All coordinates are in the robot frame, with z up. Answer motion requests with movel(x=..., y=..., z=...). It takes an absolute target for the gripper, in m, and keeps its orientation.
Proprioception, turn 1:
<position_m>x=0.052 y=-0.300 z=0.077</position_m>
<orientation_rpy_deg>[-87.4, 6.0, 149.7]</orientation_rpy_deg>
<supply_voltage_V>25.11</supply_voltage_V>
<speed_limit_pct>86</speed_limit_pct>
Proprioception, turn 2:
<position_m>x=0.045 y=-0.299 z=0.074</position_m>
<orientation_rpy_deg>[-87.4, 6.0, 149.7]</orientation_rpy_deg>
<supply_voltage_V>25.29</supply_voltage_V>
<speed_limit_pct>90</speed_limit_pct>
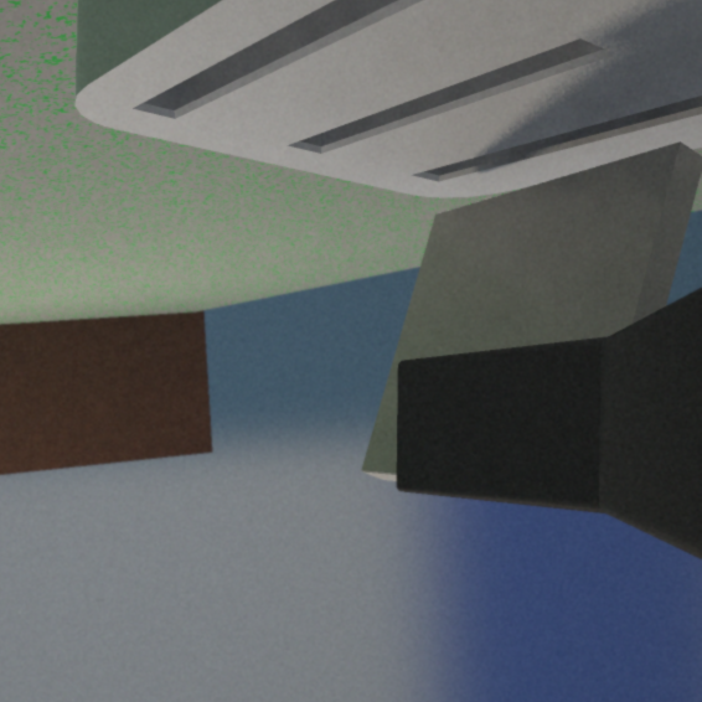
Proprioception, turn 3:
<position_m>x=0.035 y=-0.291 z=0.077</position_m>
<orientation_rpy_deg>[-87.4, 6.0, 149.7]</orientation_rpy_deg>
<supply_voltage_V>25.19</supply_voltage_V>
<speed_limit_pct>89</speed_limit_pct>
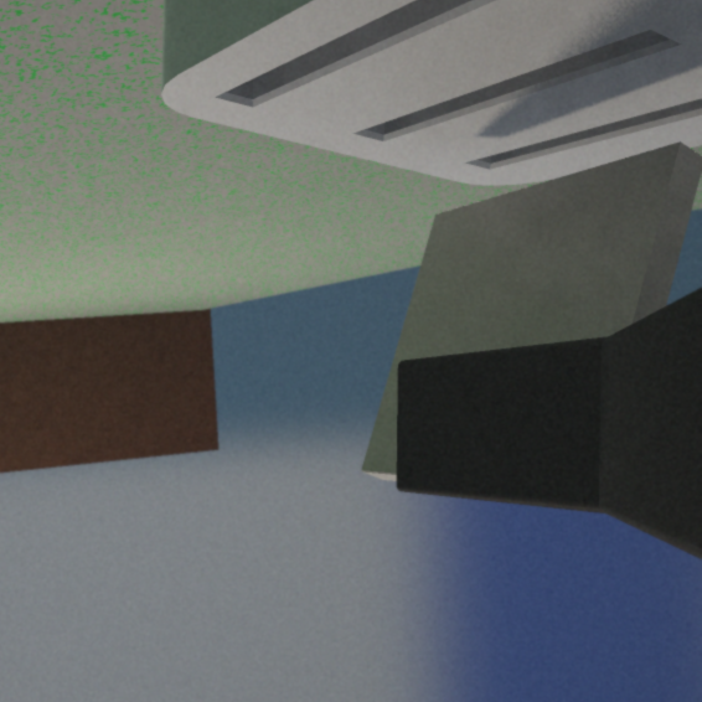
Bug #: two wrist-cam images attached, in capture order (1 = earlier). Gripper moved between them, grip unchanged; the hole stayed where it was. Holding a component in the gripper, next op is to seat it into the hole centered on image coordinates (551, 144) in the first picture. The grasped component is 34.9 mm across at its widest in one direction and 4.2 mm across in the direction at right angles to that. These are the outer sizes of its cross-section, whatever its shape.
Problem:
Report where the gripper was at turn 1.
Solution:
x=0.052 y=-0.300 z=0.077
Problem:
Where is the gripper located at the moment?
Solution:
x=0.035 y=-0.291 z=0.077
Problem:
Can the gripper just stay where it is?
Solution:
movel(x=0.035, y=-0.291, z=0.077)
